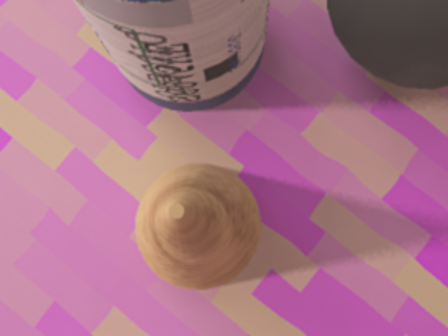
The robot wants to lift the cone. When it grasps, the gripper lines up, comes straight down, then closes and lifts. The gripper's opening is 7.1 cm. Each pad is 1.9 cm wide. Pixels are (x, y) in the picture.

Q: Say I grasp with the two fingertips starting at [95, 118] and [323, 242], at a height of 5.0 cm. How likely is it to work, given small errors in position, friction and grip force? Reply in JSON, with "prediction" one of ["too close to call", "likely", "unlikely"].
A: {"prediction": "too close to call"}
